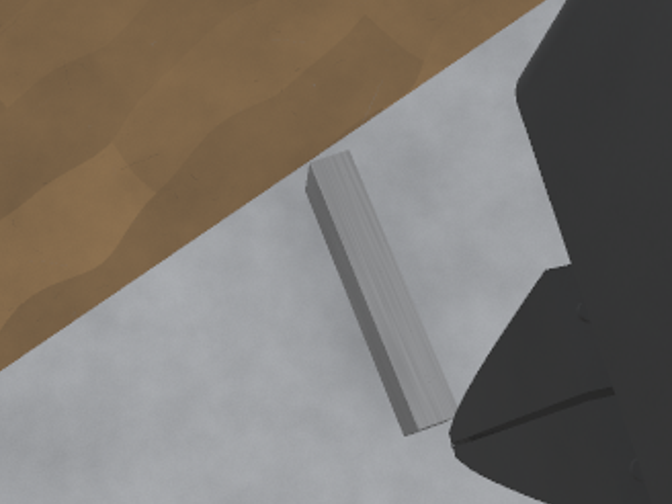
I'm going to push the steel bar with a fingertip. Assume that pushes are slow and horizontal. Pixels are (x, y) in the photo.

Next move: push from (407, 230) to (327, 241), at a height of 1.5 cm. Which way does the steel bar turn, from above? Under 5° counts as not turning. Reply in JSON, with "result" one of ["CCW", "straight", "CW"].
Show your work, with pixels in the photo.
In the photo, it goes mostly left.
The center of mass is at (376, 293).
The push's line passes above the center of mass.
Pushing left, above the center of mass, turns it counterclockwise.
Answer: {"result": "CCW"}
